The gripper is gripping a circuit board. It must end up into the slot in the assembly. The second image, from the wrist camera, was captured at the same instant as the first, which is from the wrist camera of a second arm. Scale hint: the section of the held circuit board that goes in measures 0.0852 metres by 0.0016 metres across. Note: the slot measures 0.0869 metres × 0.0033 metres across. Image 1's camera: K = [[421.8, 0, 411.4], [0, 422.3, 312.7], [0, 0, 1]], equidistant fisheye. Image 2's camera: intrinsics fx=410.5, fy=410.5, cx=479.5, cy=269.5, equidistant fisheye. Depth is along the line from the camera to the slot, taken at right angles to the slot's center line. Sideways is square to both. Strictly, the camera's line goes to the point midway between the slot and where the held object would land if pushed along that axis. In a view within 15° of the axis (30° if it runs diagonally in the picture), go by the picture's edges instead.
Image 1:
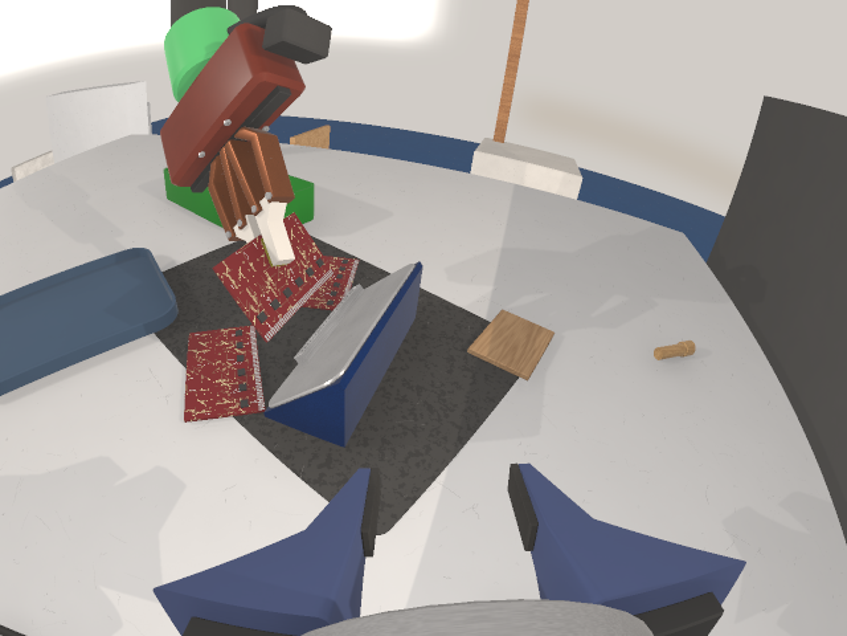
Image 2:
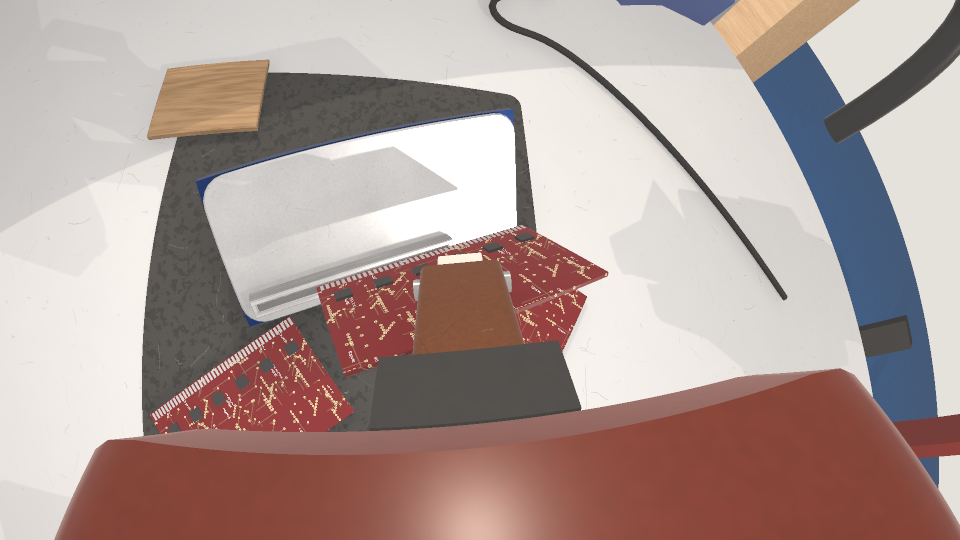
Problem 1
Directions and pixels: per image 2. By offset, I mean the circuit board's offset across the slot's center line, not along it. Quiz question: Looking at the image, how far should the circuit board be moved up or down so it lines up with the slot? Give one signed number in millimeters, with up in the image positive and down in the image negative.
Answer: -15 mm
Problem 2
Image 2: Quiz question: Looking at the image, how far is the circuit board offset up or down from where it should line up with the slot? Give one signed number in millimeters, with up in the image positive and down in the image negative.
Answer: +15 mm
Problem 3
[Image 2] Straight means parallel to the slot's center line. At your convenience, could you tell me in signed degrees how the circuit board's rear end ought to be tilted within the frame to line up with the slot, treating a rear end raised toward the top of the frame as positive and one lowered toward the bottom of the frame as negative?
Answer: -4°
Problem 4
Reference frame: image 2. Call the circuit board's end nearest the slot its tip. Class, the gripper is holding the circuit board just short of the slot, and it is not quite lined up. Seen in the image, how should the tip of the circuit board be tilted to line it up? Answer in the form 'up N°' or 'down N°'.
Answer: up 4°
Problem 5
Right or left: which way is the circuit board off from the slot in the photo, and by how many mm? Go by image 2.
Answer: Right, 25 mm
